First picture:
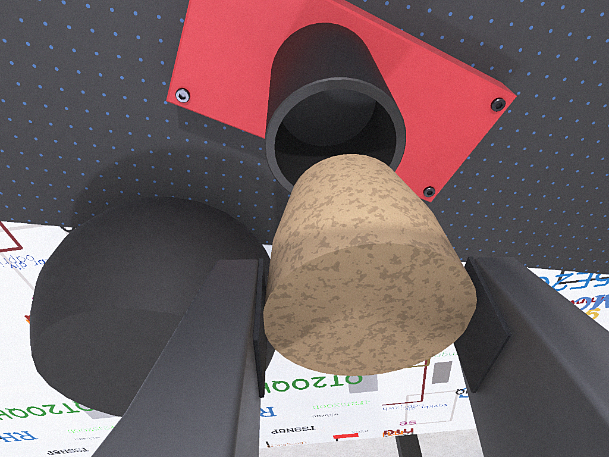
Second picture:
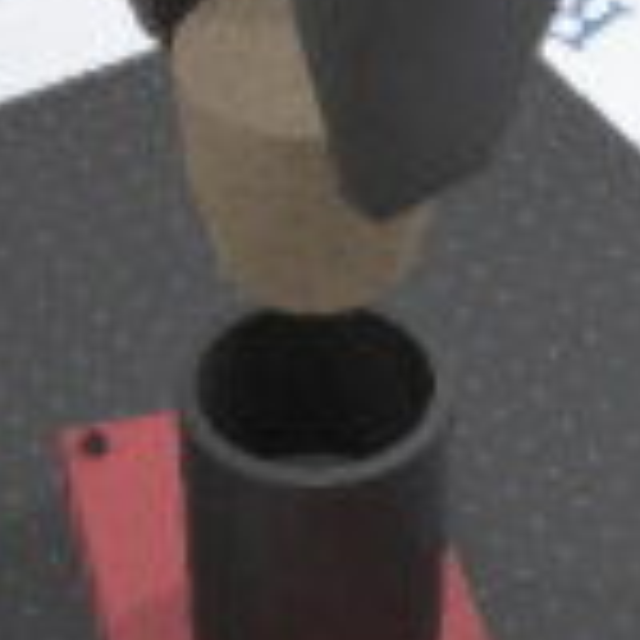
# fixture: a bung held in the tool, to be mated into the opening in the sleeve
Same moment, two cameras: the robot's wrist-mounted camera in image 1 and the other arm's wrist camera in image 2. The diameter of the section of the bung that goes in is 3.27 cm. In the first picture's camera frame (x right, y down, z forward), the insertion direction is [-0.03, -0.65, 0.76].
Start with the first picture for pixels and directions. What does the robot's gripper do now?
It's lined up and straight, so guide it straight in.
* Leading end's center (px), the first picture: (346, 204)
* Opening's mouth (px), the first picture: (335, 149)
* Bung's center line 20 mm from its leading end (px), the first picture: (358, 268)
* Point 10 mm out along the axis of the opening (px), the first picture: (338, 168)
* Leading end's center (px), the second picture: (314, 247)
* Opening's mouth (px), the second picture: (314, 382)
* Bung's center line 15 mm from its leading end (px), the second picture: (314, 158)
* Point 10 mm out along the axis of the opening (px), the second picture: (314, 329)
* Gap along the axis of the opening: 25 mm
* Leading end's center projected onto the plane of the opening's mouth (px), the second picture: (315, 382)
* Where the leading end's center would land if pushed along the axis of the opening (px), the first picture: (335, 149)
